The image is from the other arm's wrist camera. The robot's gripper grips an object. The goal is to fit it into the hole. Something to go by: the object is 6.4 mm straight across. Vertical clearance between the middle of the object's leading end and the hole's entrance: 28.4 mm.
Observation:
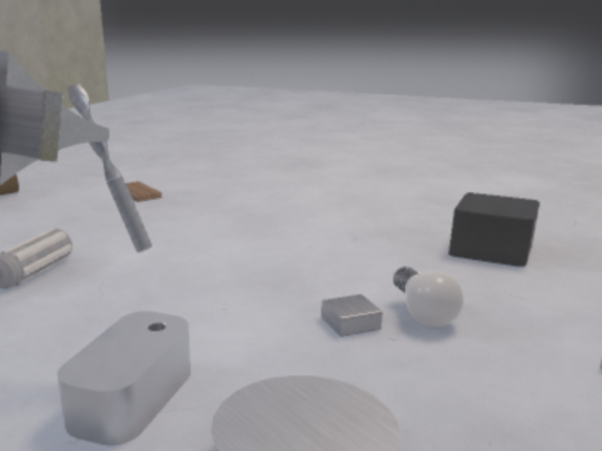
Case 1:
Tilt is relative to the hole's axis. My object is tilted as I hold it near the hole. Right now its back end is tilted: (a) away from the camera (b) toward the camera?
a
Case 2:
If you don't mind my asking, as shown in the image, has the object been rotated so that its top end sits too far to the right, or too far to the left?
Its top end sits 19° too far to the left.
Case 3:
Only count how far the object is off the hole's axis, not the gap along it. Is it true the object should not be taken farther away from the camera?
Yes
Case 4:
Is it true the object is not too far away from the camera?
No
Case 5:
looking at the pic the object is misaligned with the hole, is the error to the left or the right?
to the left
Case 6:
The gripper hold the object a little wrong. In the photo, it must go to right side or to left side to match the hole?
Right side
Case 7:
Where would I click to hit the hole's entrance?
(156, 326)
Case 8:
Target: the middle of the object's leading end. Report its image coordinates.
(145, 250)
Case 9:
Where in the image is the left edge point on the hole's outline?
(147, 327)
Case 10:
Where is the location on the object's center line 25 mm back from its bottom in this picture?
(117, 187)
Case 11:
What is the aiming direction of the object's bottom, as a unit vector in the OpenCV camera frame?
[0.38, 0.92, 0.14]
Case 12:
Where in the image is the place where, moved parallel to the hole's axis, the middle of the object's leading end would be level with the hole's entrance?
(150, 318)
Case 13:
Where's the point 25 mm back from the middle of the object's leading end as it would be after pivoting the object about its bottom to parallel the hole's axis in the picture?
(139, 184)
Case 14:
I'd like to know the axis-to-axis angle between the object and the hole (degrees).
26
